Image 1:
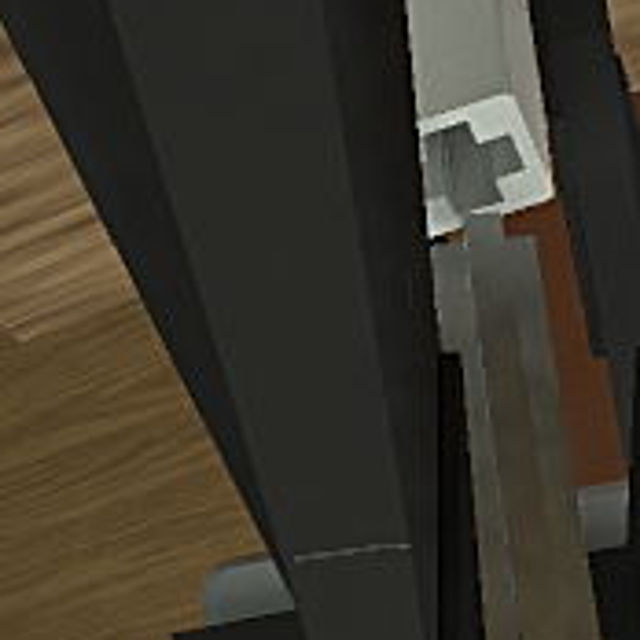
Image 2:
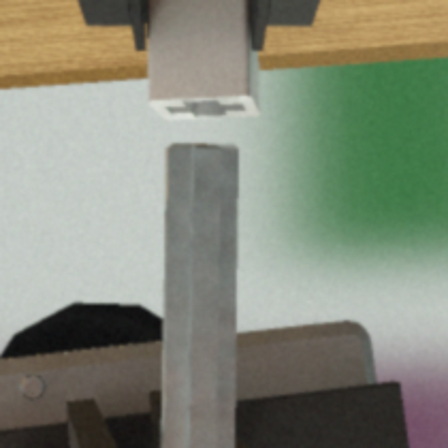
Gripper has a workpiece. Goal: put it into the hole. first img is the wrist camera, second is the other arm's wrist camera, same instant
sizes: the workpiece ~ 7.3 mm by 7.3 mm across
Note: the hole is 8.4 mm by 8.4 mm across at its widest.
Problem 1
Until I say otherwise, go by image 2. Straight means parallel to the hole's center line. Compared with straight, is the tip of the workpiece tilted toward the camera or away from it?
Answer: The tip is tilted 10° toward the camera.
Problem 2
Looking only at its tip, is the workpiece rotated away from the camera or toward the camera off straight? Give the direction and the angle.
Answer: Toward the camera, 10°
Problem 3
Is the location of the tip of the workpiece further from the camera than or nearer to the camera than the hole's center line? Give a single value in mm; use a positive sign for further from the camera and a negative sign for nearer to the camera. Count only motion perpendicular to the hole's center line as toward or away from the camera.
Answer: -3
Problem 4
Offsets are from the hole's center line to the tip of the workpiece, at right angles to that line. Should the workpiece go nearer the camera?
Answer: No
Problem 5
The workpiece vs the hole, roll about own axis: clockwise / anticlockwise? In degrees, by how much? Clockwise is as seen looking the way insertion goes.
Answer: clockwise, 17°
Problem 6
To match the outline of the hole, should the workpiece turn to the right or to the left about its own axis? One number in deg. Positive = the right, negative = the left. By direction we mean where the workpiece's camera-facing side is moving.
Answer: -17
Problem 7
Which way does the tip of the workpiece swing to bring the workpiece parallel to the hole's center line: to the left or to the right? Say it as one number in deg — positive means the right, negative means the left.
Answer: -2
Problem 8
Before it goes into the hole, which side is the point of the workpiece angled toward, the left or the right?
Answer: It's angled toward the right.
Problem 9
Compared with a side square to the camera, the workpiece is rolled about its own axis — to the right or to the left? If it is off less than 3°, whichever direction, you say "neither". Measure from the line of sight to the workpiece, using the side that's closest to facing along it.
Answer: right
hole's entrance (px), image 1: x=461, y=170
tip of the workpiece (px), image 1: x=482, y=251
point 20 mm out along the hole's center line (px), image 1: x=491, y=412
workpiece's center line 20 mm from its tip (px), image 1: x=512, y=459
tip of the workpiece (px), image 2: x=202, y=143
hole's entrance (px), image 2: x=205, y=108
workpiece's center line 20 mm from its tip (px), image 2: x=199, y=335
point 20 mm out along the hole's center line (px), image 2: x=208, y=296
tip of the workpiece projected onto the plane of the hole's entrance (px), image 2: x=201, y=102
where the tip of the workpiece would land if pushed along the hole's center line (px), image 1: x=476, y=201
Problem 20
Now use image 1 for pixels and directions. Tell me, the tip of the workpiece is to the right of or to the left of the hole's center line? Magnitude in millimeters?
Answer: right, 1 mm
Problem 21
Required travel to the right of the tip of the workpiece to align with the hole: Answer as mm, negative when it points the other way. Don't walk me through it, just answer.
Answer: -1
